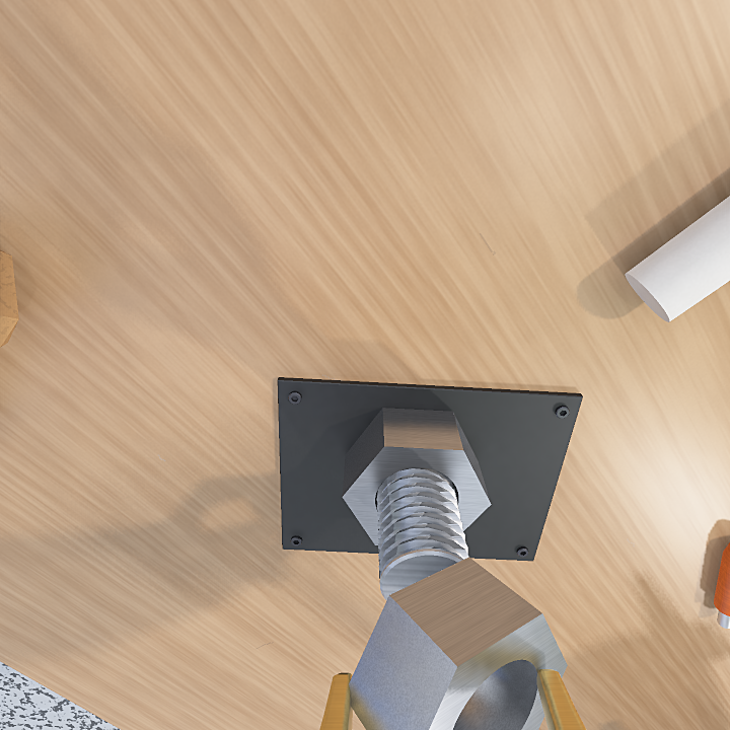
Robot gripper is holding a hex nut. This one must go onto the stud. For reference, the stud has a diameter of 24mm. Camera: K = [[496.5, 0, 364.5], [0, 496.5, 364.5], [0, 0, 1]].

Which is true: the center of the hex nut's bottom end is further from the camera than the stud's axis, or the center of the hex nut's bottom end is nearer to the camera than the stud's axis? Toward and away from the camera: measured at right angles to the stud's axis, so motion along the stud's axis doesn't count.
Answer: Further

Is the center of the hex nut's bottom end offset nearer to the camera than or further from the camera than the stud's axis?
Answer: Further

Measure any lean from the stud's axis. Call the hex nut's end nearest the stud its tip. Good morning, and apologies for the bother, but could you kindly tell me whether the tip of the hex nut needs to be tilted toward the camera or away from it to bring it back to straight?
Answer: Toward

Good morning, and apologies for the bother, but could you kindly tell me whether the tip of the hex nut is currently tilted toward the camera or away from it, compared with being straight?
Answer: Away

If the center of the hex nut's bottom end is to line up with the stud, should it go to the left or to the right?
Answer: Right

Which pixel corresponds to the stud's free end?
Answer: (427, 586)

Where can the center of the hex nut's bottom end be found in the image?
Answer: (427, 645)

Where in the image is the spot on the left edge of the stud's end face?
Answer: (382, 590)

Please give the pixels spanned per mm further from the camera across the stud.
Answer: 2.8

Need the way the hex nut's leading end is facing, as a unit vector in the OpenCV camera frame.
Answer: [-0.54, -0.23, 0.81]

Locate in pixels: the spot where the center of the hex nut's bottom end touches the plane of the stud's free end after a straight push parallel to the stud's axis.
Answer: (422, 599)

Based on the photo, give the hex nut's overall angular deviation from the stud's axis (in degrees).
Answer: 35°
